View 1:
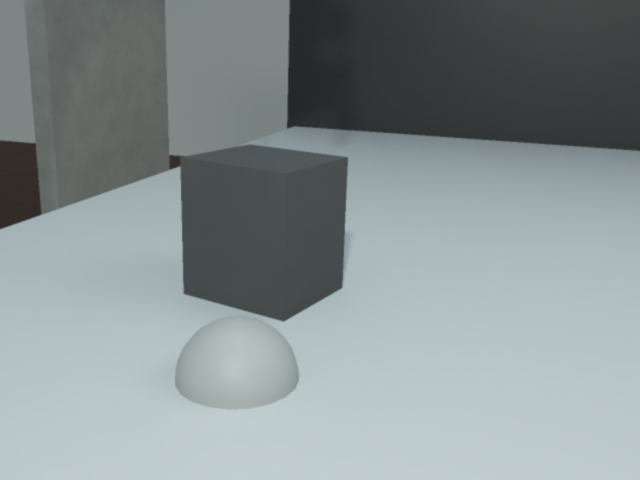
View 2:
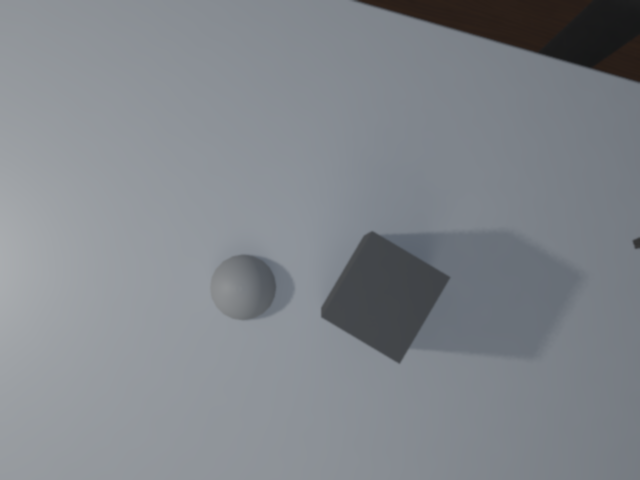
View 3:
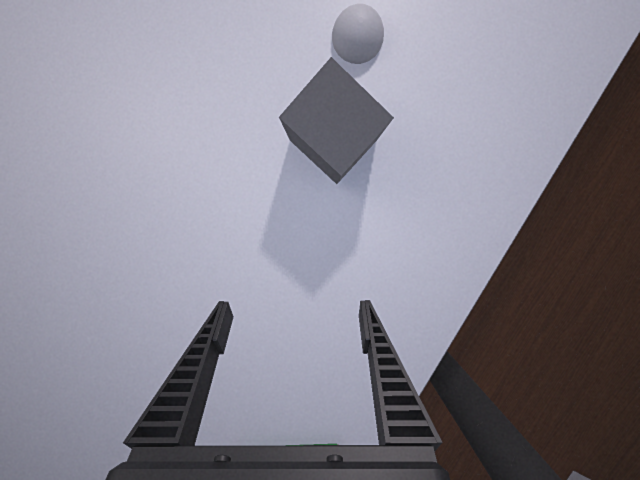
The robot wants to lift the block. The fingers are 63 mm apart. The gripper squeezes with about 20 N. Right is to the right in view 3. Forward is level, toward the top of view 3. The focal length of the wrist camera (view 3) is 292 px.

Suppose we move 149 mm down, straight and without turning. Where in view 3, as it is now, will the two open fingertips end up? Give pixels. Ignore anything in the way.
(277, 259) and (340, 258)

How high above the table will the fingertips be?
33 mm

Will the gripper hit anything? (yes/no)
no

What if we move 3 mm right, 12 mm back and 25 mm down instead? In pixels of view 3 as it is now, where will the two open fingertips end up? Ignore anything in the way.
(250, 314) and (359, 314)

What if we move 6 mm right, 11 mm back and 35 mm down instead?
(259, 307) and (361, 306)

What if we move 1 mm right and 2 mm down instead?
(235, 307) and (361, 306)

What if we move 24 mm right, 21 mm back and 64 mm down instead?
(292, 308) and (380, 307)
